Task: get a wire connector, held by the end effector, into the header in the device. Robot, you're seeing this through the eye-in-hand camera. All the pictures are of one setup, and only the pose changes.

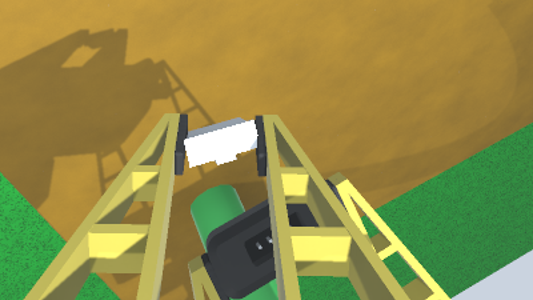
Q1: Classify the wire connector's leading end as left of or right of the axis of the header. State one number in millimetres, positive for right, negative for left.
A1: -15.3
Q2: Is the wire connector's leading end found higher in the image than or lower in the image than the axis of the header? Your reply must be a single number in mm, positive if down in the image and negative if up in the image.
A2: -24.0
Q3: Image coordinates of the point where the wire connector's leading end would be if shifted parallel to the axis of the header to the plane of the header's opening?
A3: [215, 135]
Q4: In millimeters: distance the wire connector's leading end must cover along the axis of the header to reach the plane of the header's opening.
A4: Can't tell exactly when looking along the axis: roughly 0 to 3 mm. A side view would settle it.

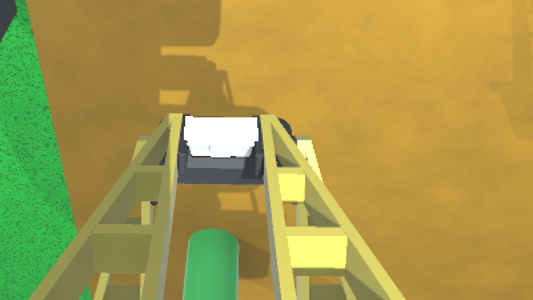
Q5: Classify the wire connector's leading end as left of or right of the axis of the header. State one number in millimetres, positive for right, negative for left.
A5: 0.0
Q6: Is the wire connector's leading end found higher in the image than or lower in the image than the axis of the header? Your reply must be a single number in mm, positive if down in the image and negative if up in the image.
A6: 0.0
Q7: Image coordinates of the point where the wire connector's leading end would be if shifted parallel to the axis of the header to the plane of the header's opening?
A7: [220, 145]
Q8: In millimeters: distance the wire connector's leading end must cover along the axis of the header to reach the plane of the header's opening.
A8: Can't tell exactly when looking along the axis: roughly 0 to 3 mm. A side view would settle it.

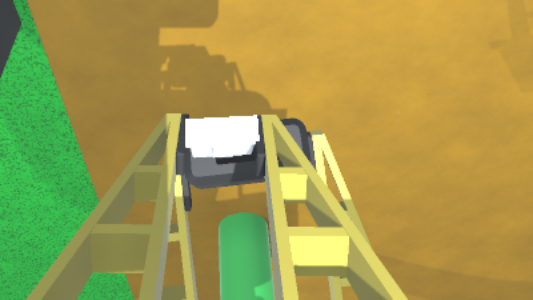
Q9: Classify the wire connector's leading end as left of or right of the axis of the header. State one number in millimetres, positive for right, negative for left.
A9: -5.3
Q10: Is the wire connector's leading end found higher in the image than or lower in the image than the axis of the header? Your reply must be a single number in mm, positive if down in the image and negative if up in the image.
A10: 0.4
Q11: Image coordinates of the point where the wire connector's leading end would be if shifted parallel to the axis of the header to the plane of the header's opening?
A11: [223, 151]
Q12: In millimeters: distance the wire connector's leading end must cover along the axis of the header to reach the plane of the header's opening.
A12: Can't tell exactly when looking along the axis: roughly 0 to 18 mm. A side view would settle it.

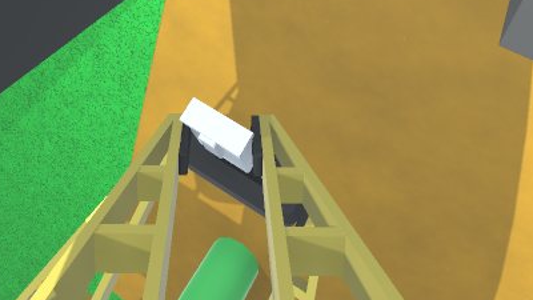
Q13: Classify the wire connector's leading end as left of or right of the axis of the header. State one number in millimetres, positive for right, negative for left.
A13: -3.6
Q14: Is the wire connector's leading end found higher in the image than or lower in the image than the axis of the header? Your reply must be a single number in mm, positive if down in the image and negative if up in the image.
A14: -2.3
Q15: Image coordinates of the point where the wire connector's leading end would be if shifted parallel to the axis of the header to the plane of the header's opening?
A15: [229, 150]
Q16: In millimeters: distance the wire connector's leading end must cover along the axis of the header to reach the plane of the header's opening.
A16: Can't tell exactly when looking along the axis: roughly 0 to 6 mm. A side view would settle it.

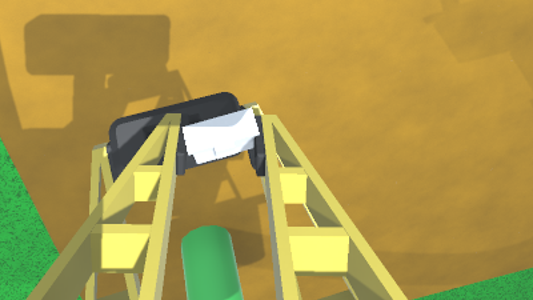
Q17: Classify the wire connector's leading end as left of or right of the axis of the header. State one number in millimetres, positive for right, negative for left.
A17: 12.8
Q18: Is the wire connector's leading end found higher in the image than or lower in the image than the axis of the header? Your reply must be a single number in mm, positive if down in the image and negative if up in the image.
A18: 3.6
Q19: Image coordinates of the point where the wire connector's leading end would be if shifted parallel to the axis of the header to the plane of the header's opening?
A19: [222, 146]
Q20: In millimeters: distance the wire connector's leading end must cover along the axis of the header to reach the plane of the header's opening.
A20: Can't tell exactly when looking along the axis: roughly 0 to 5 mm. A side view would settle it.

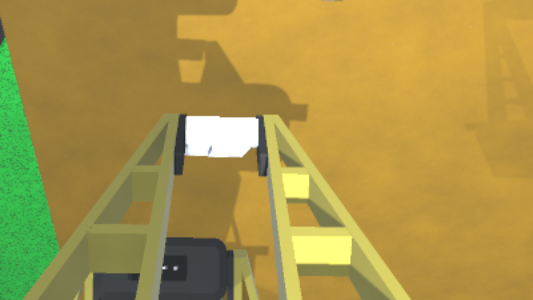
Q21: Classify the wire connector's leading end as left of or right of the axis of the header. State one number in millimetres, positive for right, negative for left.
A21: 15.0
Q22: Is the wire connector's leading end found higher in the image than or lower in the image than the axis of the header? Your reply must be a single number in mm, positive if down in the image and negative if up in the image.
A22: -27.9
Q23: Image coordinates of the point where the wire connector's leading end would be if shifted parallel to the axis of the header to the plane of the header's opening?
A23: [214, 157]
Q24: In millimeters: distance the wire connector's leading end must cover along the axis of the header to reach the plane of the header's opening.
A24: Can't tell exactly when looking along the axis: roughly 7 to 26 mm. A side view would settle it.

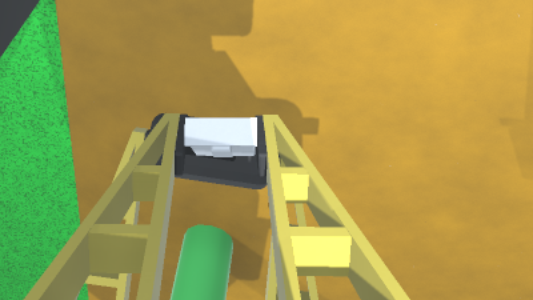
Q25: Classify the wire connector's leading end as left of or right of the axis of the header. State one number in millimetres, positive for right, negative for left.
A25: 4.6
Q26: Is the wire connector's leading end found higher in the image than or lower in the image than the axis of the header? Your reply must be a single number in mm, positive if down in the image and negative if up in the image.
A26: 1.4
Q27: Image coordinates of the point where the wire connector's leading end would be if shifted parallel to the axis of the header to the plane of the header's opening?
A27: [225, 150]
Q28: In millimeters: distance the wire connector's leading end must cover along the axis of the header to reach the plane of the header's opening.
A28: Can't tell exactly when looking along the axis: roughly 0 to 14 mm. A side view would settle it.

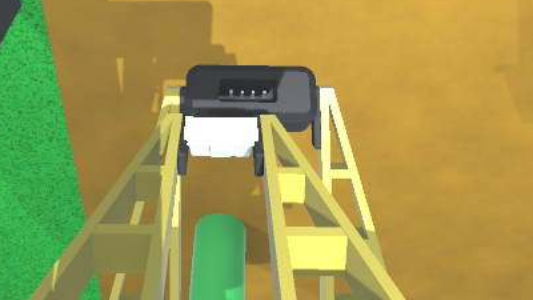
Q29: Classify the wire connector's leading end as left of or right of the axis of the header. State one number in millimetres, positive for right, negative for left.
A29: -7.2
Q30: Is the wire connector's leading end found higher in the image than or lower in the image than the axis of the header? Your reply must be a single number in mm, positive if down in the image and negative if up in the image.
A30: 13.9
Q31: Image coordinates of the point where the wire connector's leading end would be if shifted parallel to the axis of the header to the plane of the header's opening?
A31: [220, 145]
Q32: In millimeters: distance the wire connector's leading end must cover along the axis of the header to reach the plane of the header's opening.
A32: Can't tell exactly when looking along the axis: roughly 0 to 3 mm. A side view would settle it.
